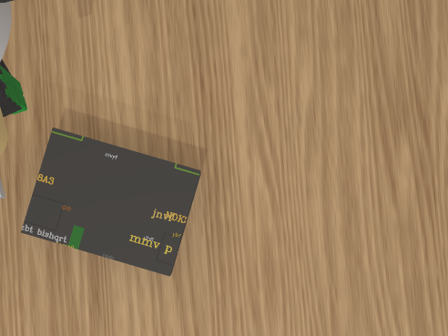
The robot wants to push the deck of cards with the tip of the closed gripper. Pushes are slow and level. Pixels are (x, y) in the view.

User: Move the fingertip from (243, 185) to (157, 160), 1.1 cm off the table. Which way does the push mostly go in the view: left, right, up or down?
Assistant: left

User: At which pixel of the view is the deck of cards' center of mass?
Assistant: (112, 202)

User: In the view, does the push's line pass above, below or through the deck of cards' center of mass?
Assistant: Above it

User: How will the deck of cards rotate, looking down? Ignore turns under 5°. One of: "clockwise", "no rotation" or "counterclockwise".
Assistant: counterclockwise
